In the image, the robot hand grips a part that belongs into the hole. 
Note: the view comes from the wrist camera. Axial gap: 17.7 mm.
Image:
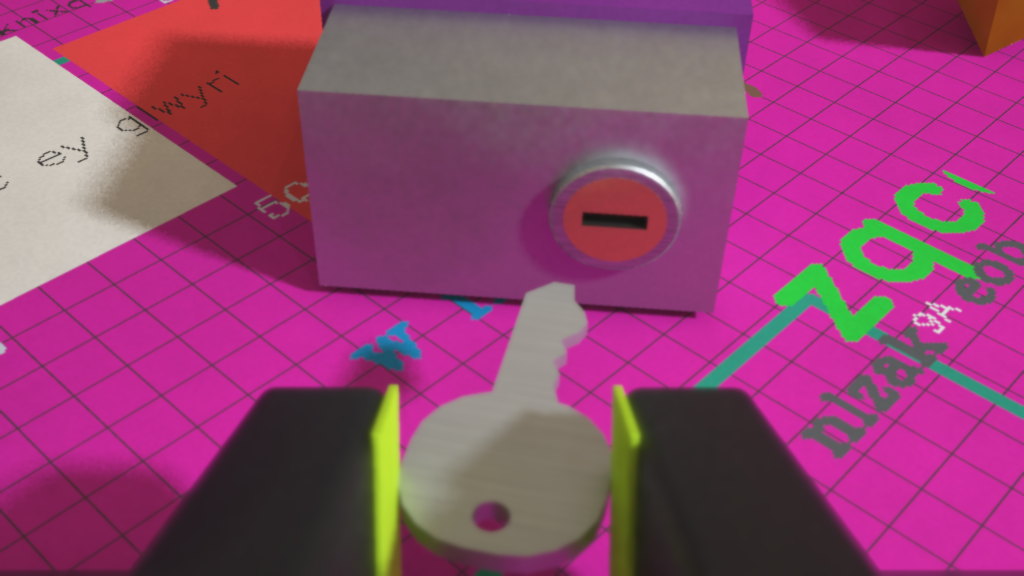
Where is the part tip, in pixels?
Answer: x=564, y=289

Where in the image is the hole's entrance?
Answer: x=614, y=220

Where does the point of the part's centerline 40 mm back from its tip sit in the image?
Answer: x=490, y=529

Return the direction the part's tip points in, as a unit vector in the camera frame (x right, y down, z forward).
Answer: [0.23, -0.63, 0.75]

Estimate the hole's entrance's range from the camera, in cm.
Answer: 16.5 cm

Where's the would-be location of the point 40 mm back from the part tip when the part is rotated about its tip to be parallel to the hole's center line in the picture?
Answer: x=545, y=539

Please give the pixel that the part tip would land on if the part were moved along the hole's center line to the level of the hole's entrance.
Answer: x=570, y=208

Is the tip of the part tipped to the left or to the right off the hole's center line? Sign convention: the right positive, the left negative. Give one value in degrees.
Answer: +8

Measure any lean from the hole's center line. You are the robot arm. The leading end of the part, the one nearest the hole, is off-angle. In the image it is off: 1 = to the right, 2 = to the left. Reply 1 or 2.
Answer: 1

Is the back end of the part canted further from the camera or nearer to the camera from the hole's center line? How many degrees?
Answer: Nearer, 1°

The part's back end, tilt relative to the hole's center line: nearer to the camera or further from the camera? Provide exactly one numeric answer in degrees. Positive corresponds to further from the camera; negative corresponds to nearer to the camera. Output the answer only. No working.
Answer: -1

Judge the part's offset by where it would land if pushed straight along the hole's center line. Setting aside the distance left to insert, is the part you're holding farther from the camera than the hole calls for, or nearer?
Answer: Nearer

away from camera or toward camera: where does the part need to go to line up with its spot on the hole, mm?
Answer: away from camera, 1.9 mm

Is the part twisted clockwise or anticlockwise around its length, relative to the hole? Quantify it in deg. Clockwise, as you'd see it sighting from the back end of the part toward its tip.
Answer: Anticlockwise, 1°
